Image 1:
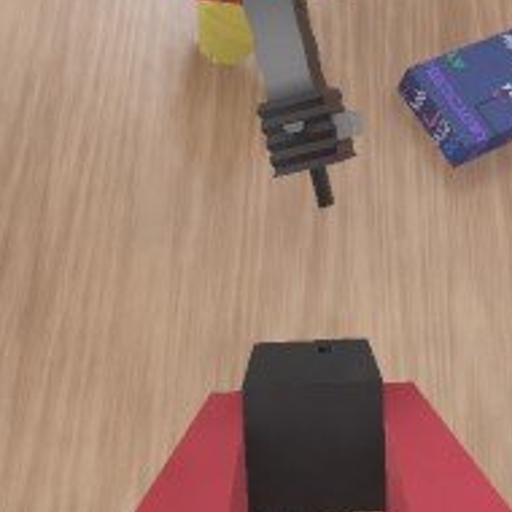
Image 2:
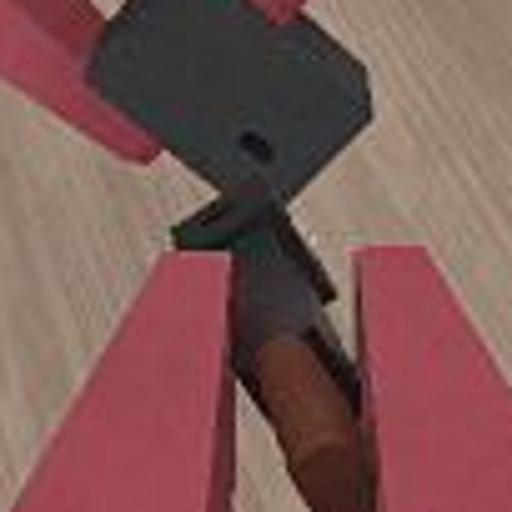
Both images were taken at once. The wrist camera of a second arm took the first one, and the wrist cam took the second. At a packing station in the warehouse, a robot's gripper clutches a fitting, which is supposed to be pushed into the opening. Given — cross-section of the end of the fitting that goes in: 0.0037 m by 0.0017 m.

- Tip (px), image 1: (327, 206)
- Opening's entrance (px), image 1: (325, 349)
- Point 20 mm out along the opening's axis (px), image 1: (319, 200)
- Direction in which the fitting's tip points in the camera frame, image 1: [0.24, 0.96, 0.16]
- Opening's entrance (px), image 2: (257, 148)
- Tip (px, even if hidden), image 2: (241, 233)
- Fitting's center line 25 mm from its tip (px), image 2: (275, 320)
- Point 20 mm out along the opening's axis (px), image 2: (253, 233)
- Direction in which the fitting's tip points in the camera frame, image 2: [-0.21, -0.12, 0.97]
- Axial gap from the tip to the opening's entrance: 19 mm
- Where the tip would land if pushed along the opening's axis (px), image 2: (246, 151)
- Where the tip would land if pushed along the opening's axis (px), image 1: (333, 349)

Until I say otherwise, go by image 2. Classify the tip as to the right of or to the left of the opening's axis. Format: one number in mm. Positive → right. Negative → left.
-1

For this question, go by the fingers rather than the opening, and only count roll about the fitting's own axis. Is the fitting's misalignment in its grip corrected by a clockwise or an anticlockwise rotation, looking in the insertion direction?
Clockwise

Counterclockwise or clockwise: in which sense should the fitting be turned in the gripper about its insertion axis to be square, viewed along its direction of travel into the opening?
Clockwise

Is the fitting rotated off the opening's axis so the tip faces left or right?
Left

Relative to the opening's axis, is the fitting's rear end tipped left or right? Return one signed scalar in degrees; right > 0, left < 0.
7

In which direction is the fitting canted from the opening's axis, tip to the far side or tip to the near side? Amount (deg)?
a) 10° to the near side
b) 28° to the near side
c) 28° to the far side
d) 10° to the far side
d

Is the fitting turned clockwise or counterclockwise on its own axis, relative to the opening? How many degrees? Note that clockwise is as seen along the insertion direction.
Hard to tell from this view: somewhere between 21° clockwise and 11° counterclockwise. A closer look or another angle would help.
